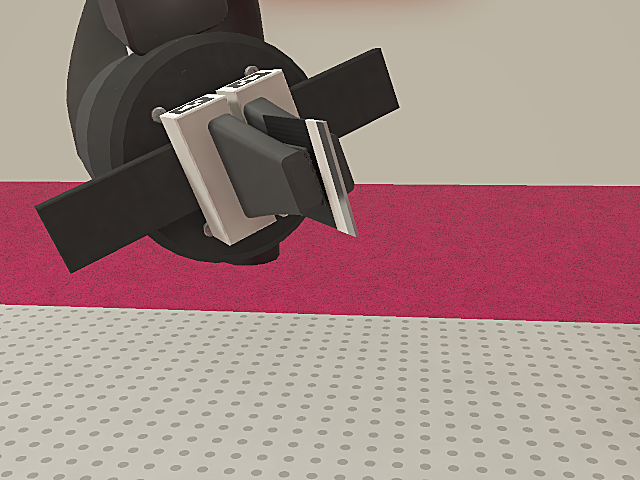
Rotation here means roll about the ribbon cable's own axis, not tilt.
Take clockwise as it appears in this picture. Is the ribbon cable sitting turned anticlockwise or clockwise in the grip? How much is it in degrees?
4° clockwise
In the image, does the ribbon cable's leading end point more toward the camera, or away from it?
toward
